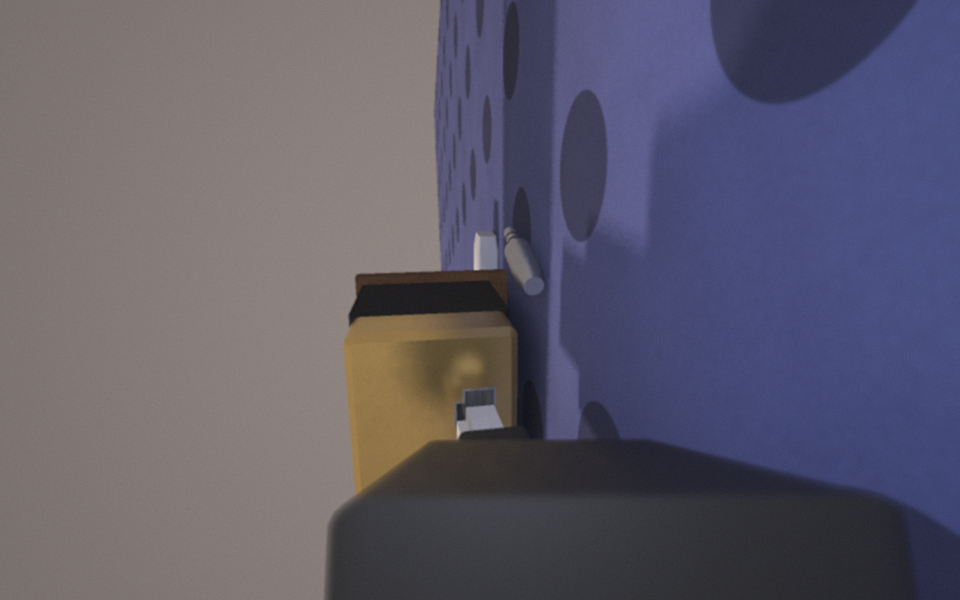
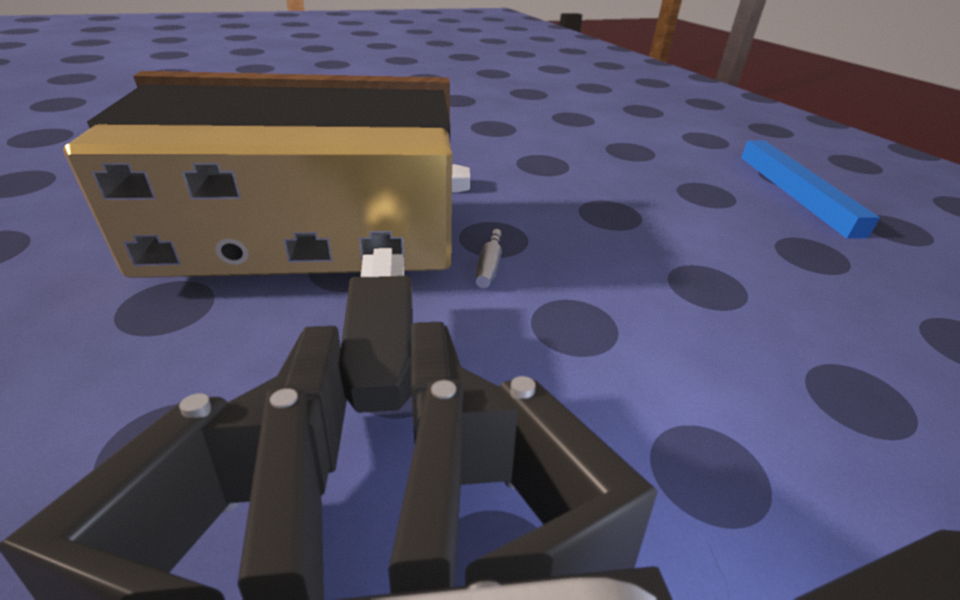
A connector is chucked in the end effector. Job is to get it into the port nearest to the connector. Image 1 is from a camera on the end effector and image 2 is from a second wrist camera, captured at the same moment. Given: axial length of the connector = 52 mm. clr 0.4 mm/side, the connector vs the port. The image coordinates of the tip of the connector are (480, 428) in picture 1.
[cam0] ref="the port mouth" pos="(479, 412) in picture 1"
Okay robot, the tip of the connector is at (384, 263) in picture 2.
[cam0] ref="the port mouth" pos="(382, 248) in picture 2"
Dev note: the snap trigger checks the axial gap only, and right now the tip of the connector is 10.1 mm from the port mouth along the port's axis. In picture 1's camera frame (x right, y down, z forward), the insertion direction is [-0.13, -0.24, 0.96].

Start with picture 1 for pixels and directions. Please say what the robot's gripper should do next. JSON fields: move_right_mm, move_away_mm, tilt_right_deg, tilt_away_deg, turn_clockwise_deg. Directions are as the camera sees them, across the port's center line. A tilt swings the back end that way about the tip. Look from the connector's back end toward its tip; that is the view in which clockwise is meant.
{"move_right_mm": 0.9, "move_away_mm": 1.3, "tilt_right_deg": -2, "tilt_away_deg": -1, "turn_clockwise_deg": 0}
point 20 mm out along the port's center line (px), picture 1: (491, 454)
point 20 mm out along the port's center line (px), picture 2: (379, 285)
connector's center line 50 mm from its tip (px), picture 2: (376, 393)
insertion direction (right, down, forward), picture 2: [-0.12, -0.61, 0.78]
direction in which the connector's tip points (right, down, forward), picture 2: [-0.12, -0.65, 0.75]
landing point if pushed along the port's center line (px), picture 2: (385, 245)
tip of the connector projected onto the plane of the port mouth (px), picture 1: (475, 409)
